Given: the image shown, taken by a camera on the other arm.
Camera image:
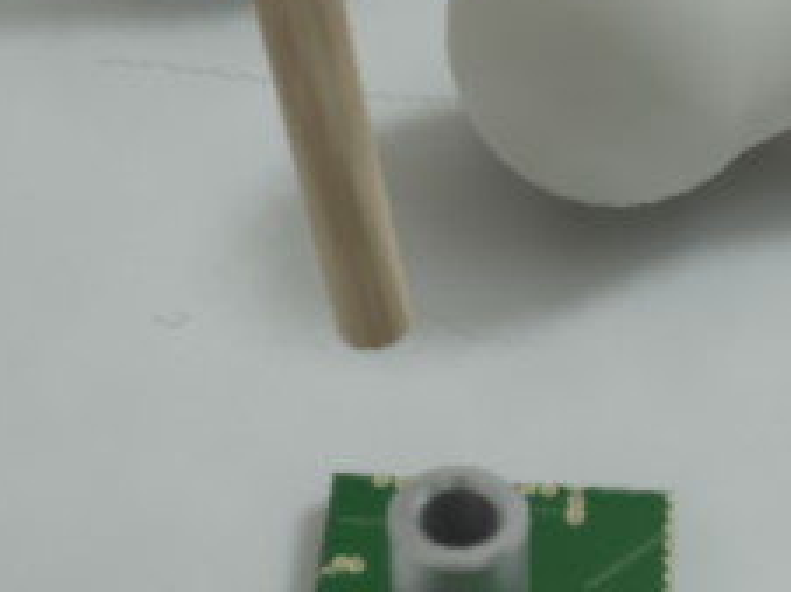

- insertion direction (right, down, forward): [-0.06, 0.63, 0.78]
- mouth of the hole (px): (459, 512)

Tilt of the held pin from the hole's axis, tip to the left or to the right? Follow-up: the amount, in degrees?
7 deg right

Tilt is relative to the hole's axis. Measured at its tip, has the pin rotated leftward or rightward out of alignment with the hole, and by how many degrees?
Rightward, 7°

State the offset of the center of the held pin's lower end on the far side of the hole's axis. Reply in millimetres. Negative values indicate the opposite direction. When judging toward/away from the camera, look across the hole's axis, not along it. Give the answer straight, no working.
10.8

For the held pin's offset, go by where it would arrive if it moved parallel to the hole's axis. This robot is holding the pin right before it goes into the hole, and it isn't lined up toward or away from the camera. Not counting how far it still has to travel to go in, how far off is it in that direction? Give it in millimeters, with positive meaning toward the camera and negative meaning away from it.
-10.8 mm
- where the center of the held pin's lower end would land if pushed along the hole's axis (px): (378, 402)
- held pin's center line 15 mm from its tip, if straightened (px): (366, 155)
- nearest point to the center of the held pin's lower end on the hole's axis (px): (458, 439)

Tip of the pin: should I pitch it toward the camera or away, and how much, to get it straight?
Toward, 3°

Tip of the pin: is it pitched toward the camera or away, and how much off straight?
Away, 3°
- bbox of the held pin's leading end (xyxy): [344, 304, 405, 350]
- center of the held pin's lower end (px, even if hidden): (375, 327)
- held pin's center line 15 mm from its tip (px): (337, 165)
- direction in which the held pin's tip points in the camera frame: [0.06, 0.58, 0.82]
